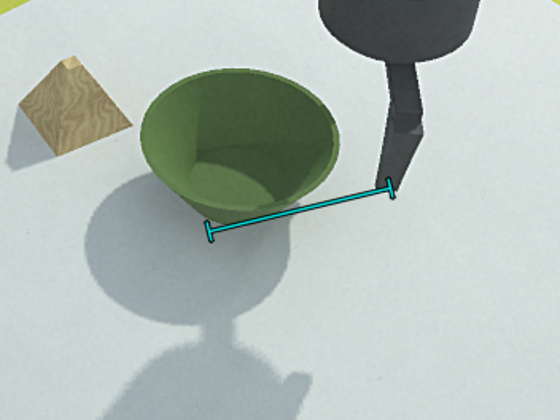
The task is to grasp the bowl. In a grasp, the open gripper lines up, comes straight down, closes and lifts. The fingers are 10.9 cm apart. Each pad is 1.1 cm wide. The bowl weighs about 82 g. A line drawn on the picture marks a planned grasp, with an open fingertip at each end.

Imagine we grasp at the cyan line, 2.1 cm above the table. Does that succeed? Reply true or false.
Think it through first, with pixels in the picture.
Open fingertips: [209, 231] and [390, 188]
Way in: a finger hits the bowl at [202, 203].
Answer: false
